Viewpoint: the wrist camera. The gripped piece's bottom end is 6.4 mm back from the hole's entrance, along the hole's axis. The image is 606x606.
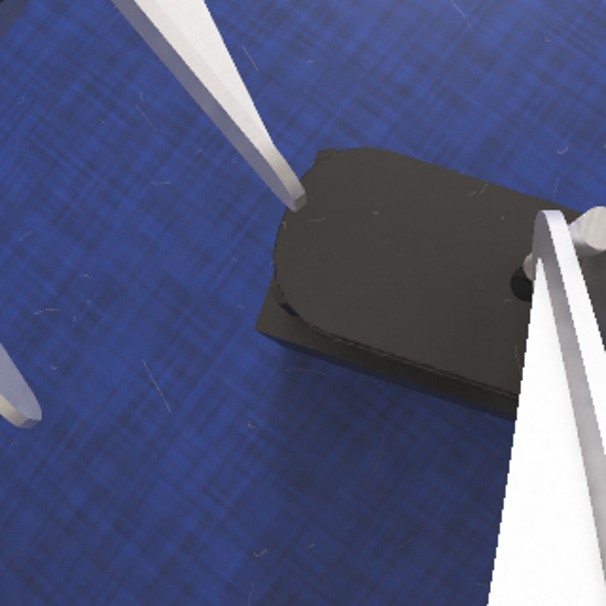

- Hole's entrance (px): (528, 284)
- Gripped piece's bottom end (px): (538, 266)
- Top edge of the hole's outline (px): (527, 266)
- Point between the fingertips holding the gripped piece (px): (566, 234)
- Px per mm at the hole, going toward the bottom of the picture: 4.3
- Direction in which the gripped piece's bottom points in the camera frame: [-0.01, 0.09, 1.00]
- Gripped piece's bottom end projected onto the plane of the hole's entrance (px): (533, 271)
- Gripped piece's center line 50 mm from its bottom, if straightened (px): (586, 213)

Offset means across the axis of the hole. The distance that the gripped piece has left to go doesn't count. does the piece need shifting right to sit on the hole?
no

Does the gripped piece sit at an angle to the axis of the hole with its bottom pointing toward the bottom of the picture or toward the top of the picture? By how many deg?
Up, 4 deg

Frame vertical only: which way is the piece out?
Toward the top

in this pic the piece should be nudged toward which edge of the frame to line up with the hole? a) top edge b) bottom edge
b
